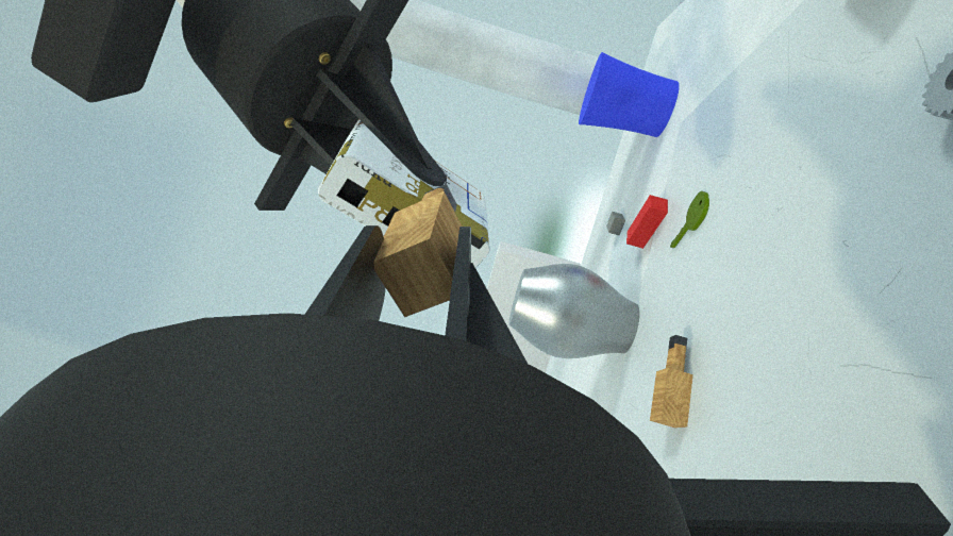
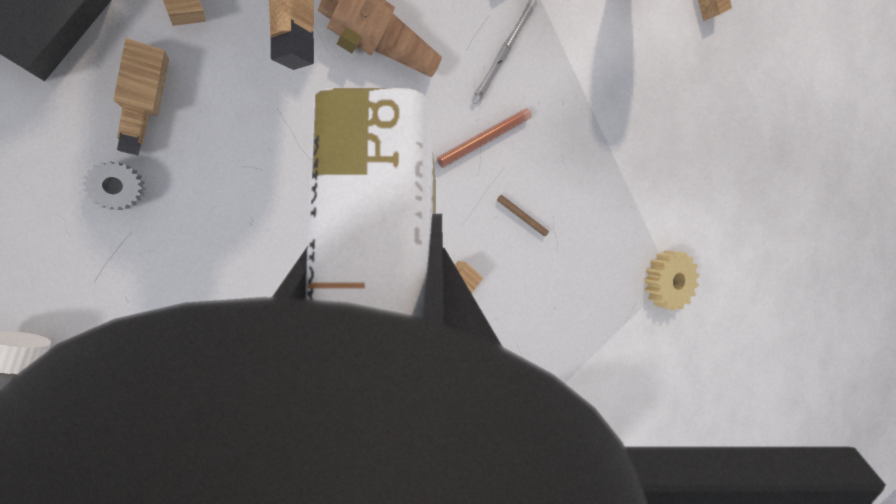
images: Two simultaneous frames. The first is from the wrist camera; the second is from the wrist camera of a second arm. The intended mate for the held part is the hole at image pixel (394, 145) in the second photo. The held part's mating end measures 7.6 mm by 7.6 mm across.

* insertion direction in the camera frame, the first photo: [-0.03, -0.55, 0.83]
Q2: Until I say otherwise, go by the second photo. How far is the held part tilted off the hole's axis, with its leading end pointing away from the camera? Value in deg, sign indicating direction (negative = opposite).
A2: +6
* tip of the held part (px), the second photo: (292, 62)
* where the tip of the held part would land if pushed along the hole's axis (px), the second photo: (288, 149)
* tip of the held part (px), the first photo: (441, 198)
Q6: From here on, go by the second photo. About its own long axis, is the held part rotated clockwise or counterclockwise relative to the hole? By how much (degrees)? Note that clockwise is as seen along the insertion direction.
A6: 28 degrees clockwise
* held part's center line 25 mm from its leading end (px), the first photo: (431, 230)
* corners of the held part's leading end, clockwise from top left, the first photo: (425, 192), (446, 183), (457, 203), (436, 212)
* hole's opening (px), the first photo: (397, 220)
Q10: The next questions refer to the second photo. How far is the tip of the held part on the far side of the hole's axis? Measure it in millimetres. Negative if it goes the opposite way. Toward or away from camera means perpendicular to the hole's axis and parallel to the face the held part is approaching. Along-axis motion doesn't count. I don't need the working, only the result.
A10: +9
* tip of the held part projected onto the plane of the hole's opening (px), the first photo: (443, 169)
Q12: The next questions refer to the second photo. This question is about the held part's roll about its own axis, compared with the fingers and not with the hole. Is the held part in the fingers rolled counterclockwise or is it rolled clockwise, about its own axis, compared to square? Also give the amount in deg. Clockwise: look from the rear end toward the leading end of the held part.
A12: 25 degrees counterclockwise
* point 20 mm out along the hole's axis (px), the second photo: (395, 70)
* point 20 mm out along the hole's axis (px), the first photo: (390, 247)
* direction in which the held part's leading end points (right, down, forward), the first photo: [0.04, -0.48, 0.88]
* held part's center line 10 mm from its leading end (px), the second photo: (292, 24)
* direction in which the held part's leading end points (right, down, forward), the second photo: [0.02, 1.00, -0.02]
